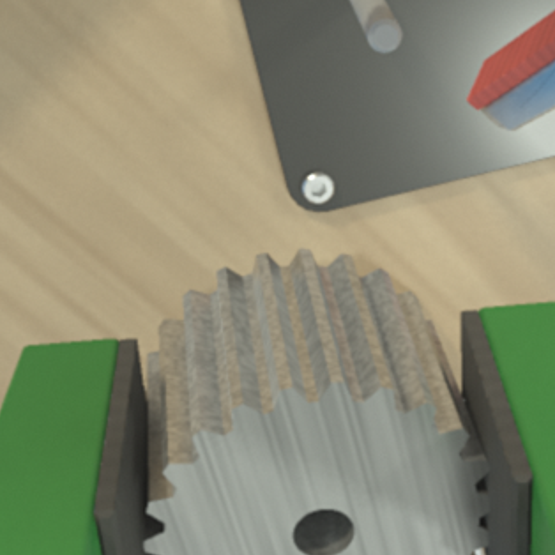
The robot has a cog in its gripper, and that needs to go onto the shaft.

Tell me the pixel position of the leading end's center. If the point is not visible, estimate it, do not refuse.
[294, 383]
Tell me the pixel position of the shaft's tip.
[385, 37]
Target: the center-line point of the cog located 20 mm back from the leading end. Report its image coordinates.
[318, 507]
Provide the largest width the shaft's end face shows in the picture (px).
25 px
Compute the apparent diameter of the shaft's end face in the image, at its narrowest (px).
24 px
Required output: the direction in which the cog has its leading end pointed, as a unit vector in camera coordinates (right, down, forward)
[-0.11, -0.50, 0.86]
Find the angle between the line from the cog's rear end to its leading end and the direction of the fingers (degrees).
4°
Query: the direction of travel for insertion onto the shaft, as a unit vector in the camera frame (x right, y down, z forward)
[-0.08, -0.46, 0.89]
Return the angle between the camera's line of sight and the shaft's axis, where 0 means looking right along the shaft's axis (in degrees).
17°
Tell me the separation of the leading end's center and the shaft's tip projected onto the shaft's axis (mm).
75.2 mm
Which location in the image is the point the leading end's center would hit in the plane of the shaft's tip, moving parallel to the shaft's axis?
[258, 134]
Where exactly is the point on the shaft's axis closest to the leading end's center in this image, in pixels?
[490, 244]
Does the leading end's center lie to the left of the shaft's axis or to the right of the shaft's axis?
Left
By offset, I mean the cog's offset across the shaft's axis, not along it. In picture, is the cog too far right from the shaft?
No
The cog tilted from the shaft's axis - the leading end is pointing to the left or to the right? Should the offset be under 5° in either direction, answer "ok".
ok
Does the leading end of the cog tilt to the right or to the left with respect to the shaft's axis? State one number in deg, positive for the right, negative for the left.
-1
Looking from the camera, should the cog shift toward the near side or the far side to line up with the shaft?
Near side
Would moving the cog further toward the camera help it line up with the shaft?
Yes
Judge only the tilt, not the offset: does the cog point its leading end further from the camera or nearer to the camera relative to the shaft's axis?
Nearer
